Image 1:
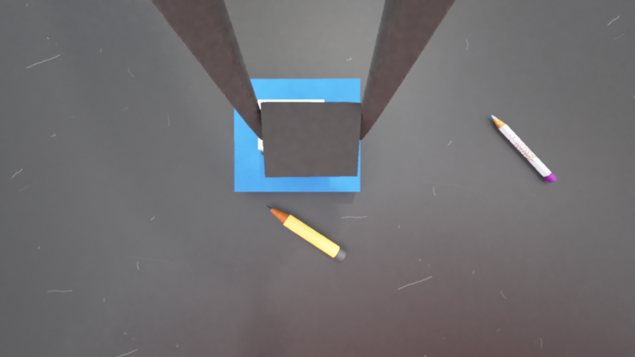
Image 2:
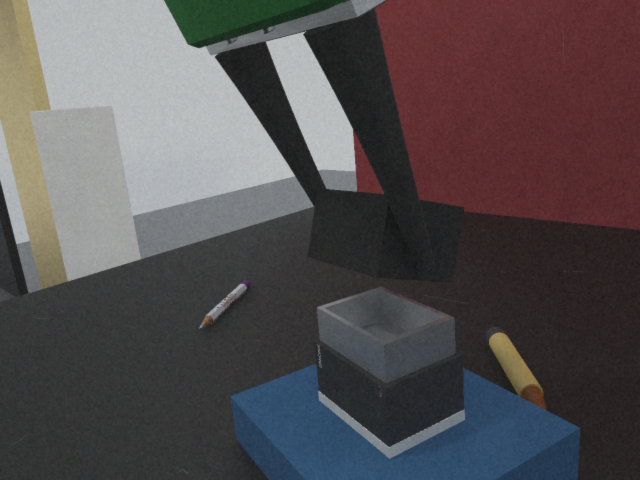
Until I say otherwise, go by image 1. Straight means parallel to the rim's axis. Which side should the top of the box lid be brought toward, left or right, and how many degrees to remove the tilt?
Left, 4°
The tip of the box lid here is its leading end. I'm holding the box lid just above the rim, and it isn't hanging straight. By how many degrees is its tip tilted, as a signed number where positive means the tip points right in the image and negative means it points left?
-4°
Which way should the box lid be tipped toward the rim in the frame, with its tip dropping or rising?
dropping
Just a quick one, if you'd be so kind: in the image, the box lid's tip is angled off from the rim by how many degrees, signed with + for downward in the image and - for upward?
-18°
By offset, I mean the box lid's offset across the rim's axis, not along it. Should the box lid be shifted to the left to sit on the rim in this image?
Yes
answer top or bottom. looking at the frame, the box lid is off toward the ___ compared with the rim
bottom
